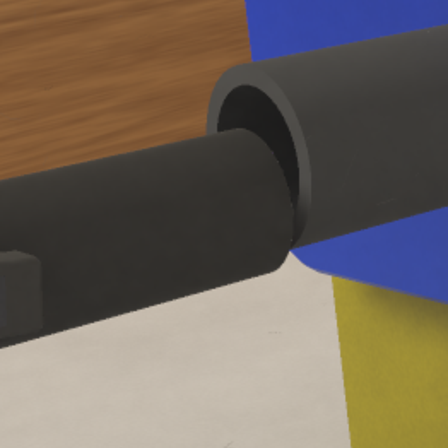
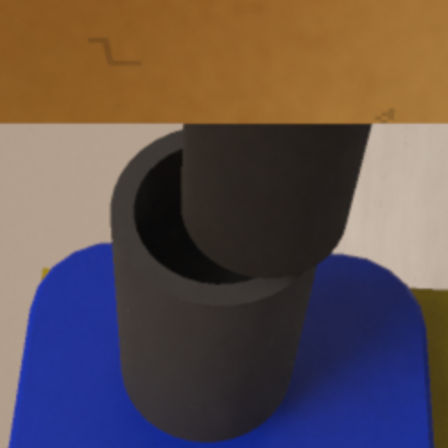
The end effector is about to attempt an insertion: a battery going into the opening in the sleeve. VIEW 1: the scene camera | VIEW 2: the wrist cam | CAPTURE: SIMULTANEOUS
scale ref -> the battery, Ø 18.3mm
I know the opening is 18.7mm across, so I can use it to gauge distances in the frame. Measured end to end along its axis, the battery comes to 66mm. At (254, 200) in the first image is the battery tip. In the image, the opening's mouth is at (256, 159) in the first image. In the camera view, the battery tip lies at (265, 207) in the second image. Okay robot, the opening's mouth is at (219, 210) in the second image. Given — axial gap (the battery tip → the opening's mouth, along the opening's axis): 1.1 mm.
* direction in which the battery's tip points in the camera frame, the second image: [-0.11, 0.55, 0.83]
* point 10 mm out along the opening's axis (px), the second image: (223, 157)
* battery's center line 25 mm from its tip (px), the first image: (68, 247)

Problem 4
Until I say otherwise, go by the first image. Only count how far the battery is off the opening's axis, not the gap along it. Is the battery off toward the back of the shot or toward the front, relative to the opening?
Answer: Toward the back

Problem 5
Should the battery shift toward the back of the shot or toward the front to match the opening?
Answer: Toward the front
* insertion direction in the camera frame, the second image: [-0.11, 0.54, 0.83]
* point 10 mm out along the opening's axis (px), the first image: (185, 176)
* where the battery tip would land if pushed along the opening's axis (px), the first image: (261, 198)
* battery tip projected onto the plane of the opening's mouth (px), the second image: (264, 213)
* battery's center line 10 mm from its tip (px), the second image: (272, 154)
